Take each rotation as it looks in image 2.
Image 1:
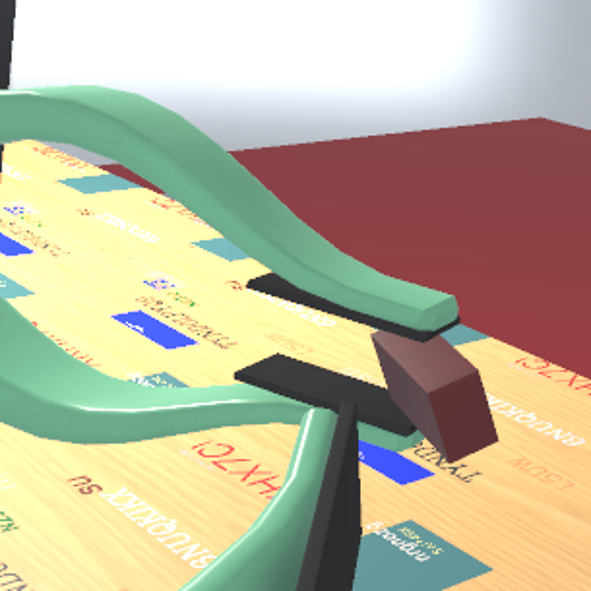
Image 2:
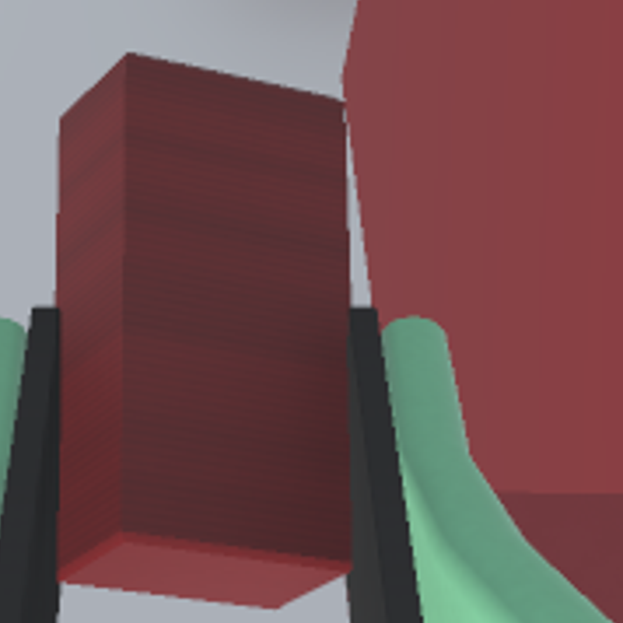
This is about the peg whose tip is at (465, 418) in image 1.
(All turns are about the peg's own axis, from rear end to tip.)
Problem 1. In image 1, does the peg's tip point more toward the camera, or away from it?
Toward

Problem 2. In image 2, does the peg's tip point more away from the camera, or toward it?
Away

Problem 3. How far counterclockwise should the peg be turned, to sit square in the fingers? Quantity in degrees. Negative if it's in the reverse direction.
+26

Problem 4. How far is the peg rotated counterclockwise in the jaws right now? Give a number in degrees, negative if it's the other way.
-26
